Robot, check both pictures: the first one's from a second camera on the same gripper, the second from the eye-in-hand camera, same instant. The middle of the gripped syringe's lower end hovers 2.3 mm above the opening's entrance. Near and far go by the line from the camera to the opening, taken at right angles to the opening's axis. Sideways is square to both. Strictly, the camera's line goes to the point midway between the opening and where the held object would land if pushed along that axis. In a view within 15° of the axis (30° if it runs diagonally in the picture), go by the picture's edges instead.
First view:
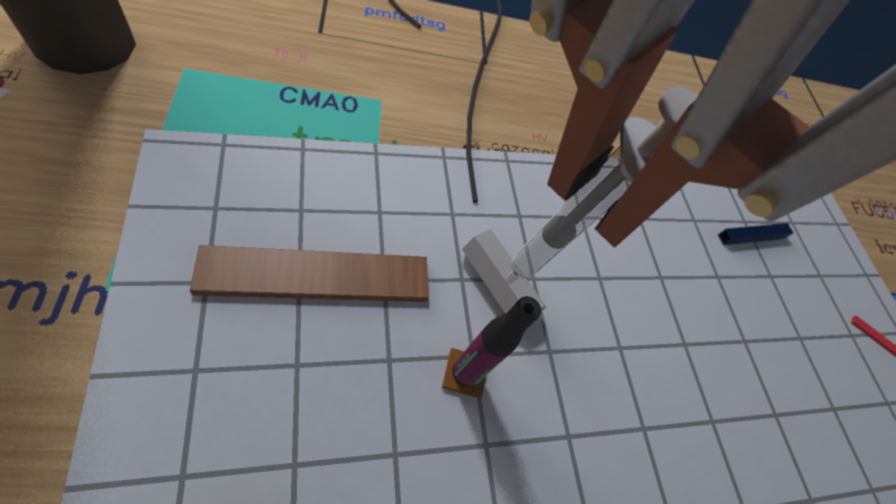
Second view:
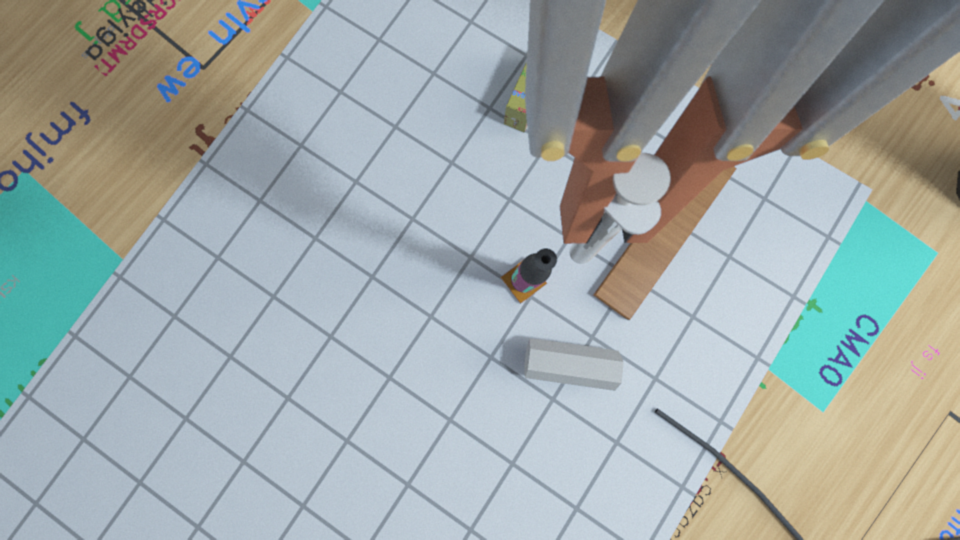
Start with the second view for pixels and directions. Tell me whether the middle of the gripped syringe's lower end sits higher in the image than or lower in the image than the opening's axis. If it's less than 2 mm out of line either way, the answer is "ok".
ok
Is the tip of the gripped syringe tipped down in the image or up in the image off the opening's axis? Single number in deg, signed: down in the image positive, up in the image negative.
1
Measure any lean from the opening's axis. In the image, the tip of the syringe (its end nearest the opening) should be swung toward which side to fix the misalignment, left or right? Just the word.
left
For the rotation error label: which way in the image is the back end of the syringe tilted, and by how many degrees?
Left, 5°
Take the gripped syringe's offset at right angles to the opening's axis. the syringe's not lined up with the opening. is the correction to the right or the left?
to the left
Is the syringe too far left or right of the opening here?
right
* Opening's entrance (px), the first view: (528, 308)
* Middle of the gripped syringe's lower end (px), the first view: (508, 280)
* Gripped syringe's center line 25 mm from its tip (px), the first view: (534, 255)
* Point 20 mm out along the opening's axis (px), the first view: (549, 287)
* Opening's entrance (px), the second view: (545, 259)
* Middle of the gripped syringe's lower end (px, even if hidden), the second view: (576, 258)
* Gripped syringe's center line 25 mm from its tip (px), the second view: (585, 247)
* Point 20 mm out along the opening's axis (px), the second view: (553, 252)
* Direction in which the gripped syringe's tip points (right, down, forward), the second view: [0.10, 0.15, 0.98]
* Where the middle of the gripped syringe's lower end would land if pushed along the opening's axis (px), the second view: (575, 259)
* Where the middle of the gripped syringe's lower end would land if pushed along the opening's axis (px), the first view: (506, 283)
